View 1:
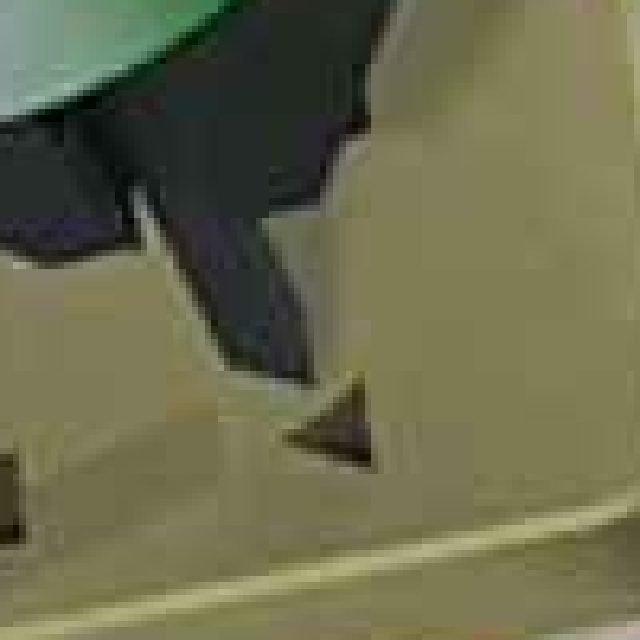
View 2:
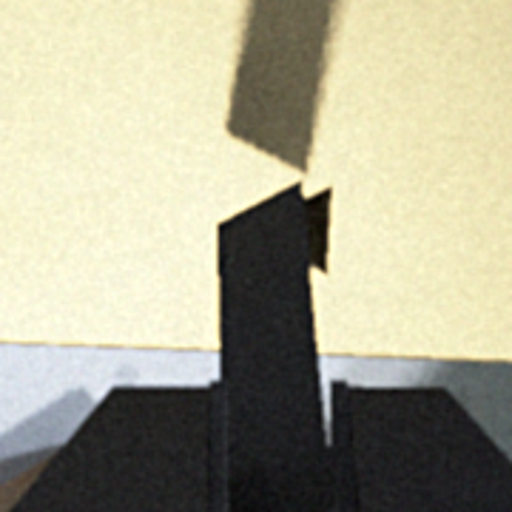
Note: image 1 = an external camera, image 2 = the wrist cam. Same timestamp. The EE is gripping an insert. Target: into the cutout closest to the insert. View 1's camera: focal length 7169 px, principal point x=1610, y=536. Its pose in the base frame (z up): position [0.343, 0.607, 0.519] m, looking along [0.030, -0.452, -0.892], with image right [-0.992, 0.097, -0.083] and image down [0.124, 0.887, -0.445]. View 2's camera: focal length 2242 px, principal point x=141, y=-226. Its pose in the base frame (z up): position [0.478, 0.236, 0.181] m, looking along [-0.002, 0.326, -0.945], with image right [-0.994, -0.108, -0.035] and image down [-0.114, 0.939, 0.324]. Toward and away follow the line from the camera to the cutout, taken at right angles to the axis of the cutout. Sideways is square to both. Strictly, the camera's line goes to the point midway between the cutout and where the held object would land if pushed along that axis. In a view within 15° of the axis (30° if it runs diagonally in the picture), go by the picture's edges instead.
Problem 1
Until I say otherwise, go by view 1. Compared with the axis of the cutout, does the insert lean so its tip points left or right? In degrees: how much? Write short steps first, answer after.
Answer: Tip at x=283, y=355
30 mm back along its center line: x=191, y=169
If it were straight, that would be at x=185, y=170
The difference has a component of 5.7 px right
At about 13.31 px/mm, that's 5.7 / 13.31 = 0.4 mm
Its tail end leans asin(0.4 / 30) = 1° that way, so its tip points left
Final answer: Left, 1°

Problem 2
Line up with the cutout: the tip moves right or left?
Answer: Right

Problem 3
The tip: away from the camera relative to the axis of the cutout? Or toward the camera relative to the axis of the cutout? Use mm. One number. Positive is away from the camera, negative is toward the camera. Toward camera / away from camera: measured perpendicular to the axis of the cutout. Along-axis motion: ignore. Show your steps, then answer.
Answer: View 1: tip at x=283, y=355, cutout at x=339, y=430
View 2: tip at x=273, y=223, cutout at x=300, y=229
Let g be the gap along the axis, d the offset away from view 1's camera, and s the offset to the right in view 1
s ≈ -1.1 mm
In view 1 it looks 7.3 mm out along the axis: 0.52 g + 0.86 d = 7.3
In view 2 it looks -0.6 mm out along the axis: 0.51 g - 0.84 d - 0.18 s = -0.6
Solving: g = 6.2 mm, d = 4.7 mm
Final answer: 4.7
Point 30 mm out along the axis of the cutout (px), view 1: x=244, y=250
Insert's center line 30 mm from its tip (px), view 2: x=289, y=455
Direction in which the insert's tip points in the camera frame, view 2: [0.02, -0.32, 0.95]
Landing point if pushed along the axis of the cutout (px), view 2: x=271, y=183
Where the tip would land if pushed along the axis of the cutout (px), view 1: x=303, y=391
